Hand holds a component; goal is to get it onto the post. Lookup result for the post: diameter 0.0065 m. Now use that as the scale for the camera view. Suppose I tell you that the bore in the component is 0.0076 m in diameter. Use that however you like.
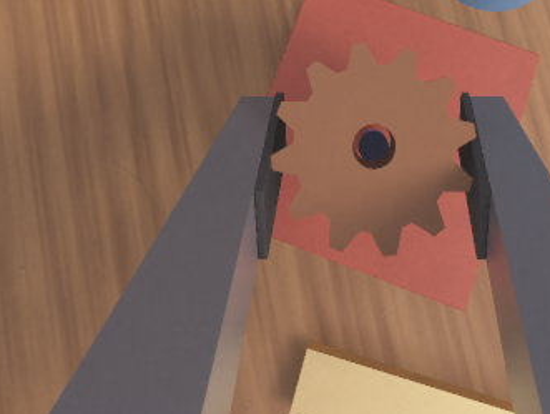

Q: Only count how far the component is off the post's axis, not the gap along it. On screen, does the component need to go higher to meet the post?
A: No
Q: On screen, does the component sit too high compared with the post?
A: Yes
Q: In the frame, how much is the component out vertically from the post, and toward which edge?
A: 1.3 mm, toward the top edge
